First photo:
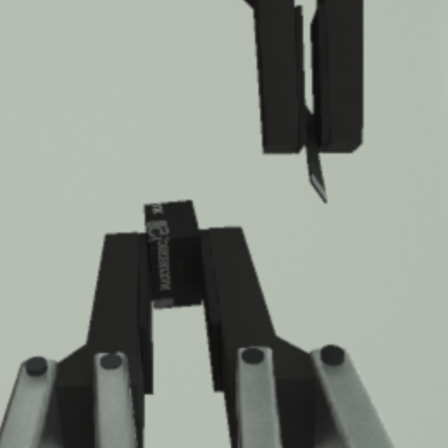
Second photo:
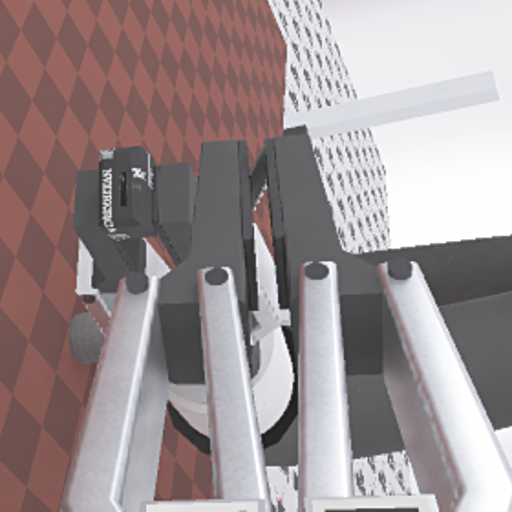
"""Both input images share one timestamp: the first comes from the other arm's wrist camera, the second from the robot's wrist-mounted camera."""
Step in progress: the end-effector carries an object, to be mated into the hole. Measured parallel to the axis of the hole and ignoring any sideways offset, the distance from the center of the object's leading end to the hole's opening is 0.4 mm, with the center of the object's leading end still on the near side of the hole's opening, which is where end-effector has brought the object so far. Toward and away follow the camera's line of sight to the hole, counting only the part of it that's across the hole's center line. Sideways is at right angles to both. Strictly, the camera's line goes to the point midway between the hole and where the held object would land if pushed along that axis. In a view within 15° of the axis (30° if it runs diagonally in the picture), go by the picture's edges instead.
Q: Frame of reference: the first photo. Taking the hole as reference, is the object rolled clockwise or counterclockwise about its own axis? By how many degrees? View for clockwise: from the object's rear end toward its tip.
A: 31 deg clockwise
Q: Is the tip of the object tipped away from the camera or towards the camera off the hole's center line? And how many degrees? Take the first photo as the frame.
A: 0 deg
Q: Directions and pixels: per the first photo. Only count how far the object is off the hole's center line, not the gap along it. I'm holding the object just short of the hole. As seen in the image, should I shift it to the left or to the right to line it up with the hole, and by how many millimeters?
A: To the left, 40 mm
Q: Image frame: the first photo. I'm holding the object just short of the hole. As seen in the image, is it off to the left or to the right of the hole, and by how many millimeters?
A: To the right, 40 mm
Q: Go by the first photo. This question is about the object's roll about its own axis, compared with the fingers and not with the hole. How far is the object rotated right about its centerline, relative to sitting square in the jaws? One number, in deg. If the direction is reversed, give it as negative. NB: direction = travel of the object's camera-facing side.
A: -31
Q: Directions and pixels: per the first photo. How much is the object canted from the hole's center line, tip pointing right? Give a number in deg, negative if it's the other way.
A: -10
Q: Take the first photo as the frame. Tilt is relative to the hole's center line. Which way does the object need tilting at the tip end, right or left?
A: Right
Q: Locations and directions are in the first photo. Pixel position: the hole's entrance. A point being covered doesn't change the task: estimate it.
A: (174, 227)
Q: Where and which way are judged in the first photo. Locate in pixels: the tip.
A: (318, 192)
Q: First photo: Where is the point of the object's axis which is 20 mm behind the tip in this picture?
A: (312, 149)
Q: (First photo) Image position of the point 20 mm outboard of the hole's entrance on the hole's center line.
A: (166, 185)
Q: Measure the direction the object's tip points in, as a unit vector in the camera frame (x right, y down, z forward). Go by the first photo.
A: [-0.14, 0.60, -0.79]
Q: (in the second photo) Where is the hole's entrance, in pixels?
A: (123, 189)
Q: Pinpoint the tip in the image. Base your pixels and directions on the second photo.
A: (259, 198)
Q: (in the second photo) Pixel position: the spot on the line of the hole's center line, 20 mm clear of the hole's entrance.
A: (99, 170)
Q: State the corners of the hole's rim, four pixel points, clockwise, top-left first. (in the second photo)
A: (119, 173), (125, 172), (126, 205), (120, 205)
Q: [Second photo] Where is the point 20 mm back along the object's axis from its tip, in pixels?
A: (258, 182)
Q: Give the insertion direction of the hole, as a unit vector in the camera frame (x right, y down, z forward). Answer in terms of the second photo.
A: [0.29, 0.37, 0.88]
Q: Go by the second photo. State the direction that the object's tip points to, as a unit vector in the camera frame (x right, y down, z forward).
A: [0.12, 0.34, 0.93]
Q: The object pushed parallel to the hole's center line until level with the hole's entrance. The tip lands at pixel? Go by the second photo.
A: (259, 198)
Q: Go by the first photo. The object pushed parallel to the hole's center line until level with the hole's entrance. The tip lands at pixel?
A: (319, 193)
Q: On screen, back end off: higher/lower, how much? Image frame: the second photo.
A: Lower, 3°
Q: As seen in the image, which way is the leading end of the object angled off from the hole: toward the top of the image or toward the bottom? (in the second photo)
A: top
